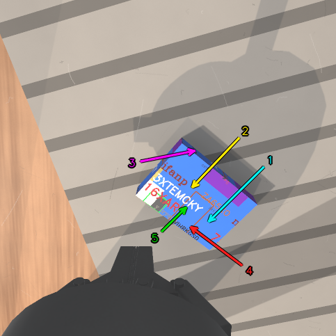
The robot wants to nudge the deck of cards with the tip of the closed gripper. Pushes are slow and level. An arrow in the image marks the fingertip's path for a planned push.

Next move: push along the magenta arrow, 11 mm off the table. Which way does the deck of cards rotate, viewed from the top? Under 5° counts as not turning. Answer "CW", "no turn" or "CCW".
CW
